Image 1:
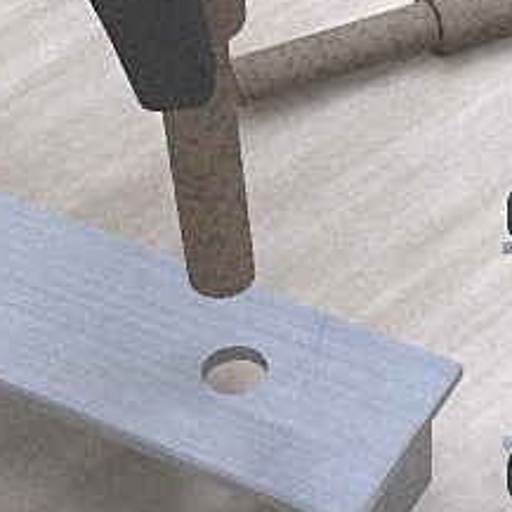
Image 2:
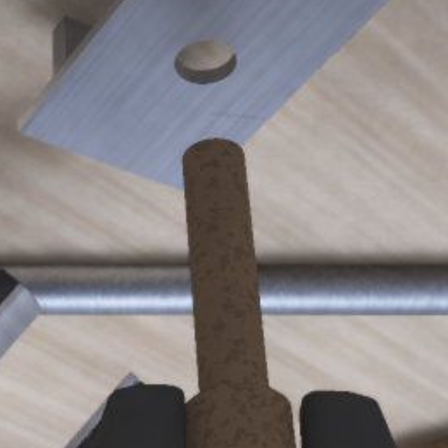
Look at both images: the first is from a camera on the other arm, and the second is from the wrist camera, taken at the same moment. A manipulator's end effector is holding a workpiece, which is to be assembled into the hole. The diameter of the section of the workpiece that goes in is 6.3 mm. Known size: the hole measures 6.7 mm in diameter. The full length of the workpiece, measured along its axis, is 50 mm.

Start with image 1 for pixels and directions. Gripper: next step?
It's lined up and straight, so slide it straight in.
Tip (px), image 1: (221, 275)
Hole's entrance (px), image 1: (234, 370)
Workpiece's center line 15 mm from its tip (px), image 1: (204, 151)
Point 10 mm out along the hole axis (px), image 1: (225, 298)
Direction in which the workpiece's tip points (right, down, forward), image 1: [-0.02, 0.69, 0.72]
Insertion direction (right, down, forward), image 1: [-0.02, 0.70, 0.72]
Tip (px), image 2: (213, 158)
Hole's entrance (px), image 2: (205, 62)
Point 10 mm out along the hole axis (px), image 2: (212, 135)
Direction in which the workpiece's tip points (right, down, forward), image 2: [-0.04, -0.82, 0.57]
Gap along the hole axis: 13.1 mm
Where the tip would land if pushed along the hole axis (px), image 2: (204, 62)
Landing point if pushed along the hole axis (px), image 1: (234, 370)
